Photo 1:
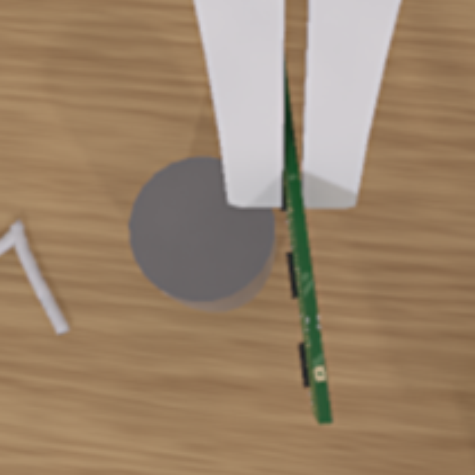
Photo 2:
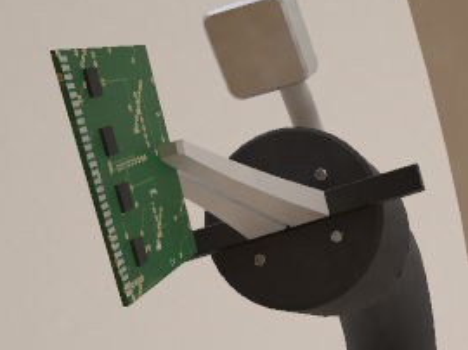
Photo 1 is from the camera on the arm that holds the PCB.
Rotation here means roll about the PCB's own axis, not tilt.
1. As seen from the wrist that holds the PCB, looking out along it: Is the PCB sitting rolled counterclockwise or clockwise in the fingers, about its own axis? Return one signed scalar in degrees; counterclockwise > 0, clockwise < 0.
+8.7
